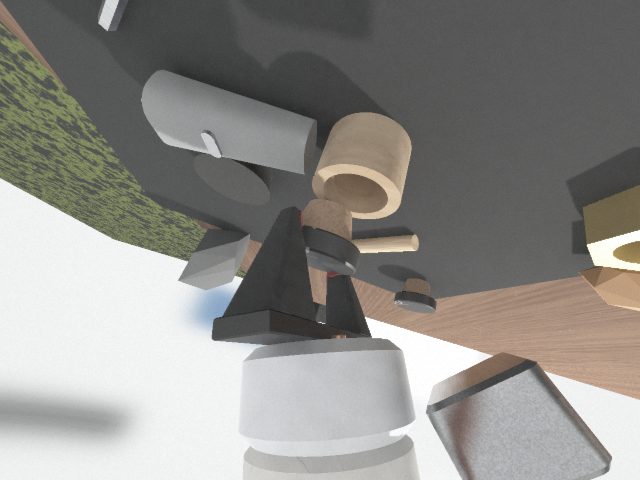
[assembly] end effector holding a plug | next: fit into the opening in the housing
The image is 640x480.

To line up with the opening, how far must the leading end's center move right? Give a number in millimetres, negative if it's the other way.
9.2
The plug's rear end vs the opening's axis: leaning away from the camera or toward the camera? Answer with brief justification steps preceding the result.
If it were straight, the plug would be seen about 61° from end-on
It's seen about 67° from end-on
Its rear end leans 67 - 61 = 6° away from the camera, so its leading end points toward the camera
Final answer: away
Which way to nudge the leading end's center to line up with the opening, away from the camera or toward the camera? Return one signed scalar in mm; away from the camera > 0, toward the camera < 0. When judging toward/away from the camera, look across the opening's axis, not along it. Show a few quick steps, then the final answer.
Leading end at (330, 210), opening at (354, 195)
Gap along the axis ≈ 2.3 mm
Pushed straight in, it lands at (331, 206)
Its miss has a component of 17.6 px away from the camera
Scale that way ≈ 1.09 px/mm
Offset = 17.6 / 1.09 = 16.1 mm
Final answer: -16.1
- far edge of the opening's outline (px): (348, 210)
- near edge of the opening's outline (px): (362, 175)
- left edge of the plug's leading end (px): (308, 204)
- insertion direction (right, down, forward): [0.29, -0.88, 0.38]
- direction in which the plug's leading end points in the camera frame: [0.29, -0.92, 0.27]
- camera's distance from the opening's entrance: 12.2 cm
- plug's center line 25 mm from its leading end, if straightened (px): (315, 254)
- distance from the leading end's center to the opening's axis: 18.5 mm
